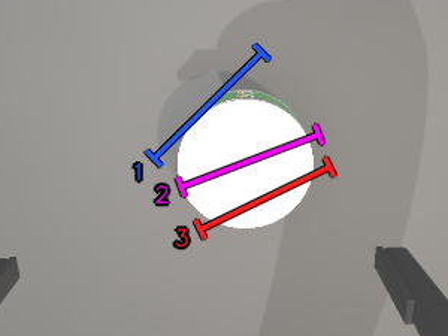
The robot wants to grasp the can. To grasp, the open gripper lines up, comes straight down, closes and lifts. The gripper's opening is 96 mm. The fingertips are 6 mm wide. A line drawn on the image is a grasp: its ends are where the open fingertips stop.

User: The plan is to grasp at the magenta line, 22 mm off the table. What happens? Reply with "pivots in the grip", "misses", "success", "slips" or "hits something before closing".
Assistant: success
